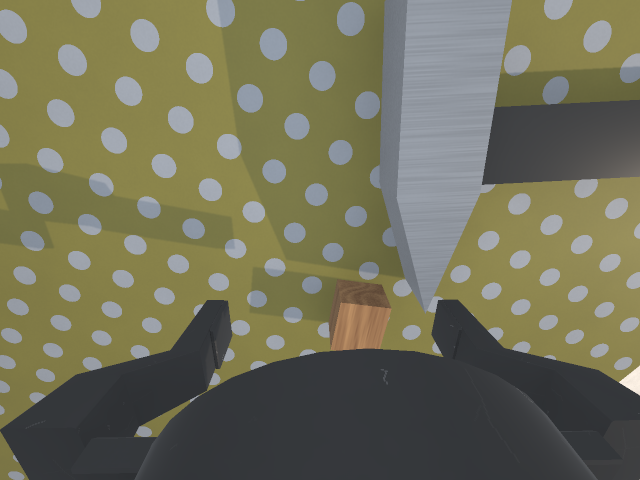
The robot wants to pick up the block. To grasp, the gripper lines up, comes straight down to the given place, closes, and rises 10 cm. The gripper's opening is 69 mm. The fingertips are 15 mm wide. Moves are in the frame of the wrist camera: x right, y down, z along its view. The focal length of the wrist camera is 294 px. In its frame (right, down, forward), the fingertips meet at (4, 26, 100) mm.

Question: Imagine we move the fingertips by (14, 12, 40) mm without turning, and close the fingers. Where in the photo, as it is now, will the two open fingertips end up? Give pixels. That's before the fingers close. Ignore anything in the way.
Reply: (287, 321) and (431, 320)

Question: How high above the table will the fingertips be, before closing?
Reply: 8 mm

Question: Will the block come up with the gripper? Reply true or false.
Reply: true
